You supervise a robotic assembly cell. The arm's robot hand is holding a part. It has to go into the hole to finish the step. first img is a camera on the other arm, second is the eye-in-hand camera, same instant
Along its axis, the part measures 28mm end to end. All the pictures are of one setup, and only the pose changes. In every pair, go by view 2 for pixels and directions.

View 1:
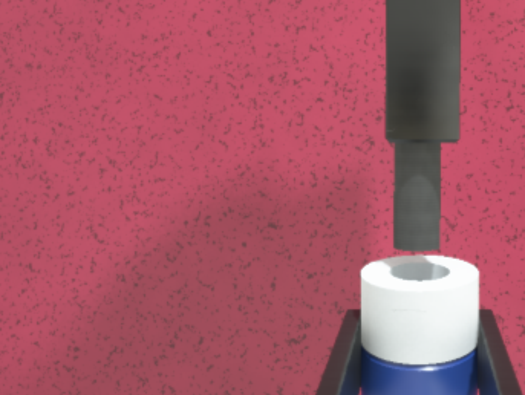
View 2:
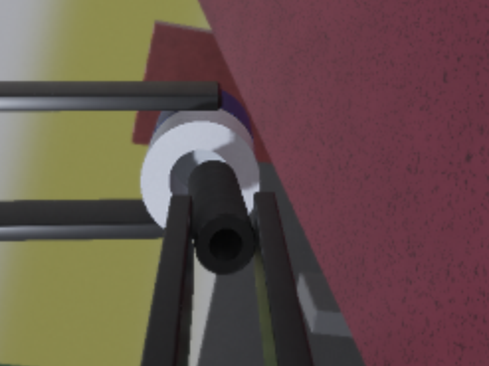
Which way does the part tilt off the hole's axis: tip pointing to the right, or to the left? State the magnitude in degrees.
5° left

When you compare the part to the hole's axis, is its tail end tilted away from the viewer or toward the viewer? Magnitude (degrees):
0°

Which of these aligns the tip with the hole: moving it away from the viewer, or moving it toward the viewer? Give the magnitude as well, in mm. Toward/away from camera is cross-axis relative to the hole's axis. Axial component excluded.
0.8 mm away

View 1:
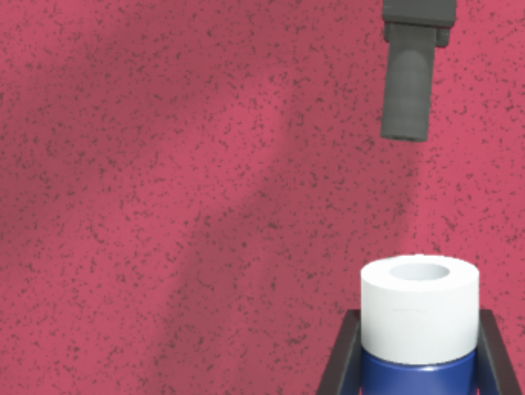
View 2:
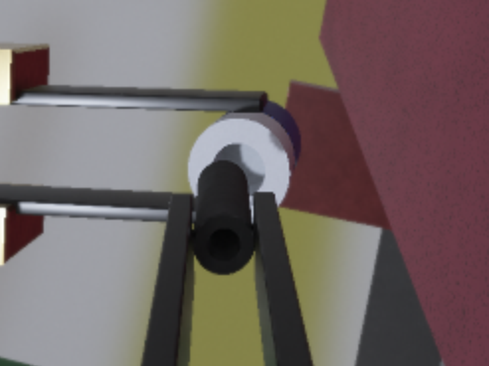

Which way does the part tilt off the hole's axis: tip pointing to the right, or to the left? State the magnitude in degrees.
11° left

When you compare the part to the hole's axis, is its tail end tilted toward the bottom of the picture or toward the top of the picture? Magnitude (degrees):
5° down

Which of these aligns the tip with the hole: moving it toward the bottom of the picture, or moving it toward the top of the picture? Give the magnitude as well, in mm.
3.5 mm down

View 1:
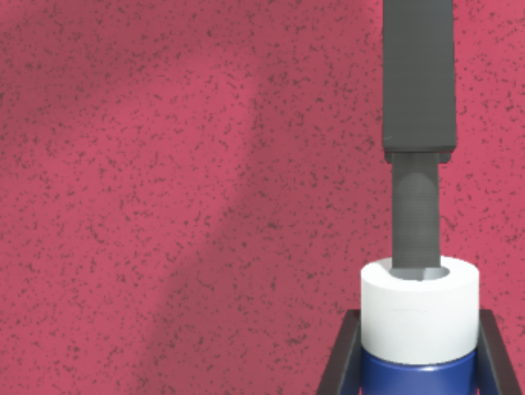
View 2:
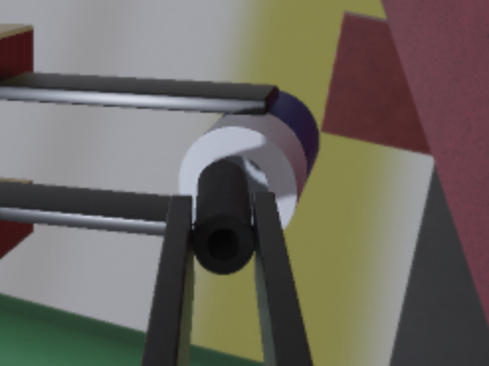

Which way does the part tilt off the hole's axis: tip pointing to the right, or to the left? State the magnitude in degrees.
16° left

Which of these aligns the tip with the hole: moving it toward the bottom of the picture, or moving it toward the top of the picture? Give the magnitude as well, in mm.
0.8 mm down

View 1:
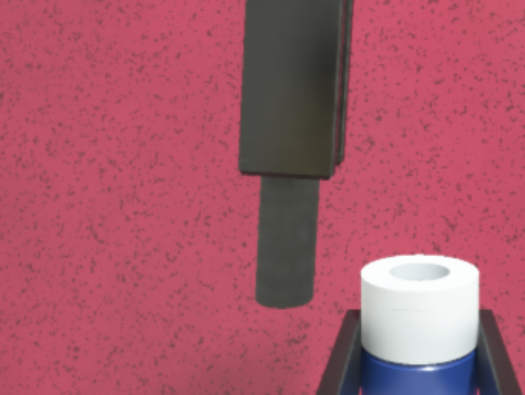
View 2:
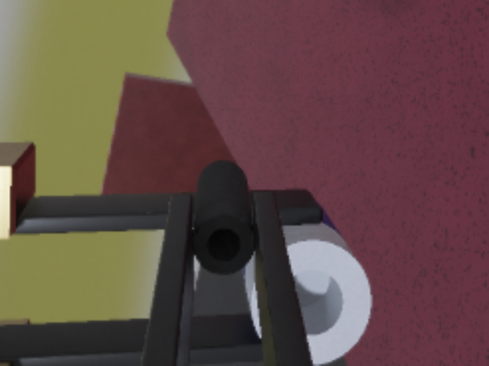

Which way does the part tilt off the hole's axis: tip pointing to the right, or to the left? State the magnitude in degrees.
4° right

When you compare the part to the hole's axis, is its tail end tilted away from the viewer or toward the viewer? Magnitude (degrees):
3° away

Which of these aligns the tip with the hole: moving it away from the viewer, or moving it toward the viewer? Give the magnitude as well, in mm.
27.9 mm away

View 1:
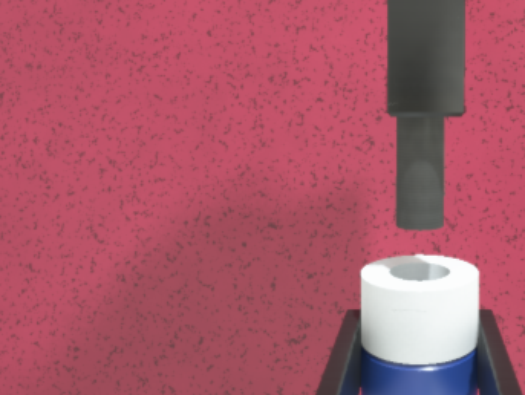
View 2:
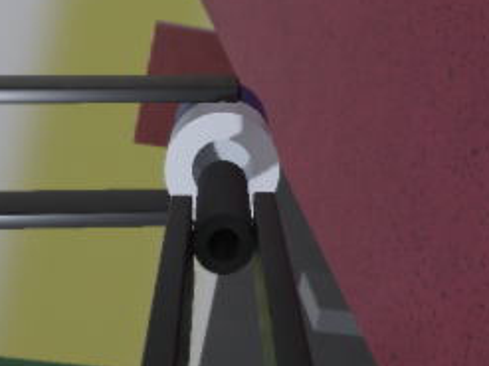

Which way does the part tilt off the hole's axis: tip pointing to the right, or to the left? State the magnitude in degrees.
0°

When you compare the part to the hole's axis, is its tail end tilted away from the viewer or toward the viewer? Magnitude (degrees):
0°

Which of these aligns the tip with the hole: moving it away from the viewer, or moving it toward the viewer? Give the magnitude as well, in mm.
0.0 mm
